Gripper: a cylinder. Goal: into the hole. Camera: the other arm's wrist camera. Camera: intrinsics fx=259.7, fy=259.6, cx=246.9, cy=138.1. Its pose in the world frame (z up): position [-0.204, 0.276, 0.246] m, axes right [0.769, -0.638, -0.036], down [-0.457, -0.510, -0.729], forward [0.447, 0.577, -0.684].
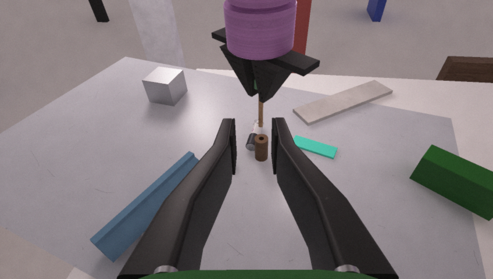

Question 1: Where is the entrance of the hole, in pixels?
[261, 138]
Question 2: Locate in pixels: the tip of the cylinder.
[260, 126]
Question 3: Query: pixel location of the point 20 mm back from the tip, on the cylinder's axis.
[260, 111]
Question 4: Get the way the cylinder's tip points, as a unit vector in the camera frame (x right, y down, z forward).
[0.02, 0.78, 0.63]
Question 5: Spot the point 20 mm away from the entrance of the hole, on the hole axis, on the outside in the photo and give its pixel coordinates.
[261, 125]
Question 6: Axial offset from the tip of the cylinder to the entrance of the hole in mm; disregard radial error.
20.1 mm
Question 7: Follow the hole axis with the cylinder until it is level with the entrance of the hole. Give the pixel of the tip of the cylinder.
[260, 138]
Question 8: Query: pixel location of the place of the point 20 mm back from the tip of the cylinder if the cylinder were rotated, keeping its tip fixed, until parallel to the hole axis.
[260, 112]
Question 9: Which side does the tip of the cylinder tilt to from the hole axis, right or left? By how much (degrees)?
0.6° left
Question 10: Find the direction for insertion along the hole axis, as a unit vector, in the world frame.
[0.00, 0.00, -1.00]
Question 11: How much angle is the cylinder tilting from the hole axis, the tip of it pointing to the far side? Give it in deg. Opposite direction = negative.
-4.2
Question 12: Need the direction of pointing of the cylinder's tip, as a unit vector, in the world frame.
[-0.06, -0.05, -1.00]
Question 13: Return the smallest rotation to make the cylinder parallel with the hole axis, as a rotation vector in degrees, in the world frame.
[3, -3, 0]
